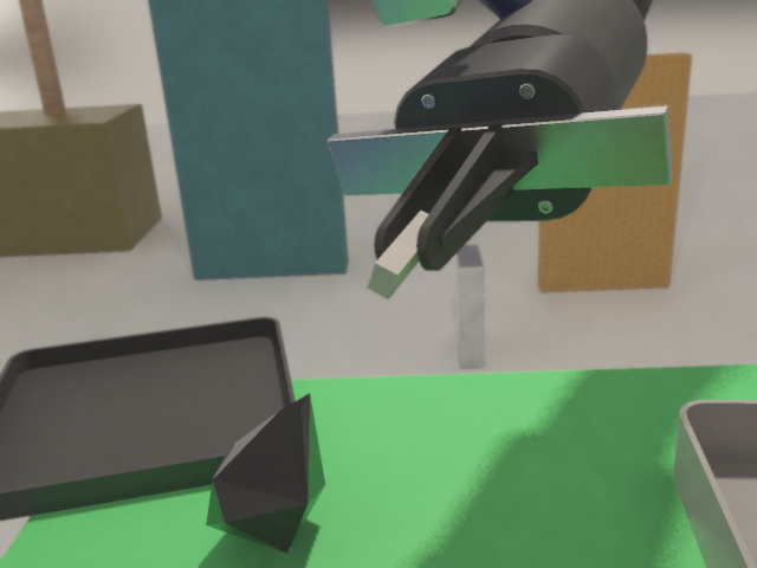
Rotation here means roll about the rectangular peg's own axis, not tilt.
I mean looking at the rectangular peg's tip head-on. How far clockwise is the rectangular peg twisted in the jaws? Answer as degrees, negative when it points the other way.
31.6
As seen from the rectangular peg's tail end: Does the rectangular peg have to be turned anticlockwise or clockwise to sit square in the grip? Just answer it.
Clockwise
